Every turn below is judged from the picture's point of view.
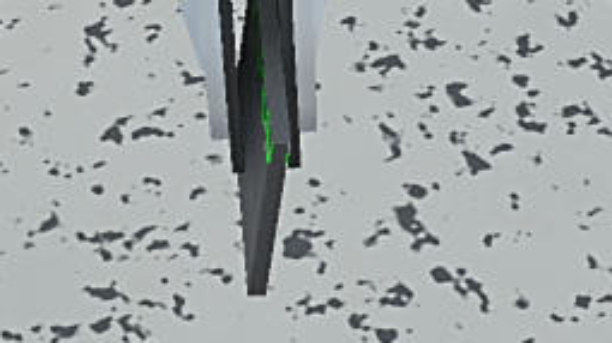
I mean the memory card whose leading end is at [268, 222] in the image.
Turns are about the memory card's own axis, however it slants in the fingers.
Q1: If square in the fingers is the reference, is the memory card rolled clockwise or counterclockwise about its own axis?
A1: clockwise
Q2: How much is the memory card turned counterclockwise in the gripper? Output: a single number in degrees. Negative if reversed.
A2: -9
